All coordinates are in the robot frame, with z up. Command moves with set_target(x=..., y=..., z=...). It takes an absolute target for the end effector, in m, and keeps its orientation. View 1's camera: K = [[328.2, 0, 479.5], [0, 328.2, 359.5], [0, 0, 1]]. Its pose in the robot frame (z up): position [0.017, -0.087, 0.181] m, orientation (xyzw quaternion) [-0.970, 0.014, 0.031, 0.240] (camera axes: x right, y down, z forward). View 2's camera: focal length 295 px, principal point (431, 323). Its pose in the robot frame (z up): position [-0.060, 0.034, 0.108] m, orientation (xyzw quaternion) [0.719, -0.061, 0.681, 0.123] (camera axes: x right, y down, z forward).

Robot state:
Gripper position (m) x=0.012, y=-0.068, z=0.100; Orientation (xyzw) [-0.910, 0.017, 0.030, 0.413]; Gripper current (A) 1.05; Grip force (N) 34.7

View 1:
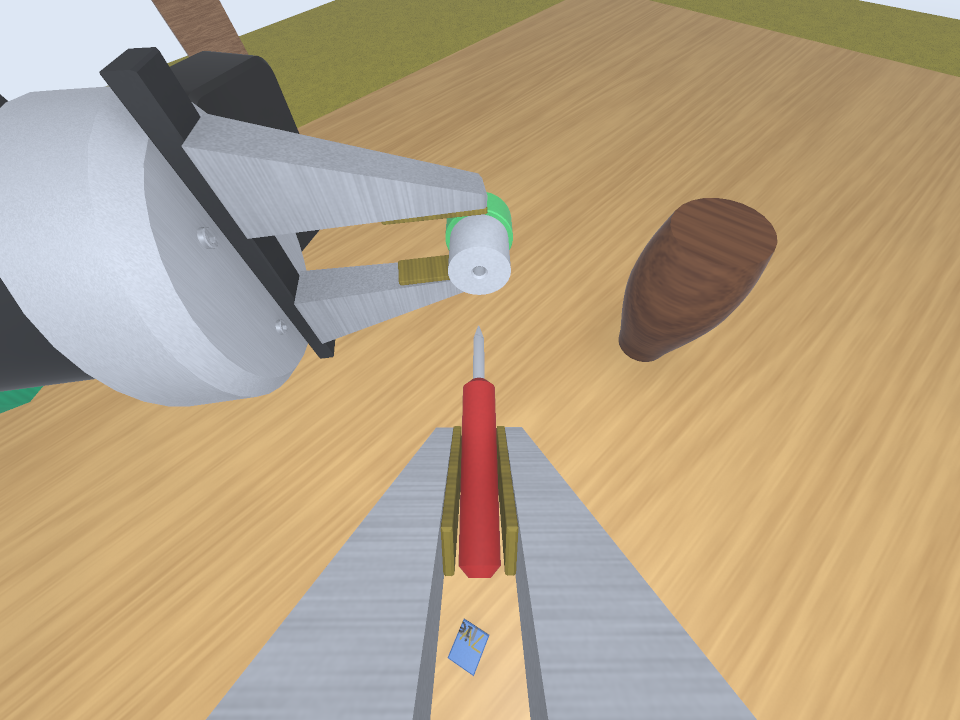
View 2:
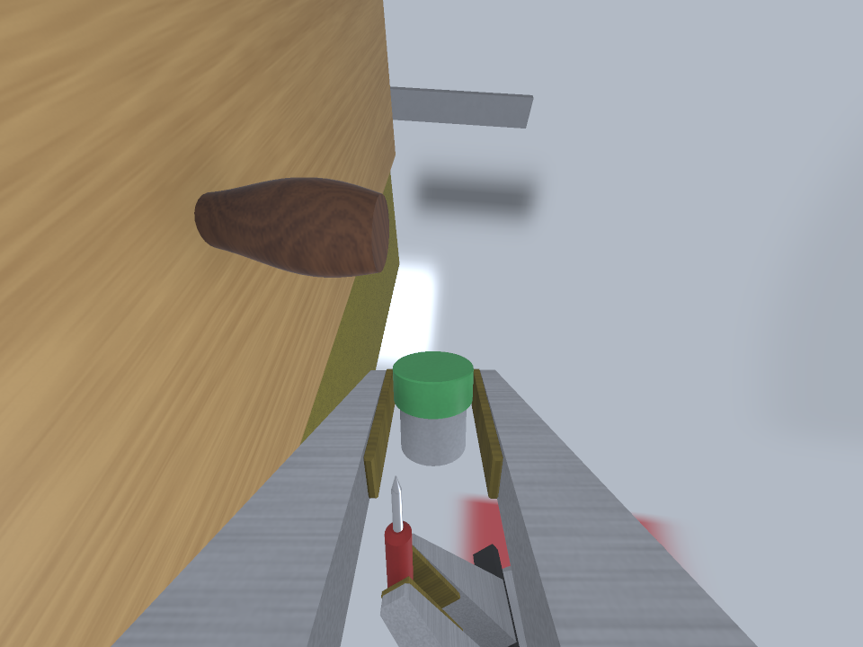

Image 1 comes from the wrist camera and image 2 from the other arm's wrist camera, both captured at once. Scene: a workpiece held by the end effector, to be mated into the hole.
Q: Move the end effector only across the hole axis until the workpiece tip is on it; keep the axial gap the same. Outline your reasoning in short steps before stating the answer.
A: Now at x=0.012, y=-0.068, z=0.100
Move by x=0.001, y=0.001, z=0.011
x: 0.012 + 0.001 = 0.013
y: -0.068 + 0.001 = -0.067
z: 0.100 + 0.011 = 0.111
=> set_target(x=0.013, y=-0.067, z=0.111)
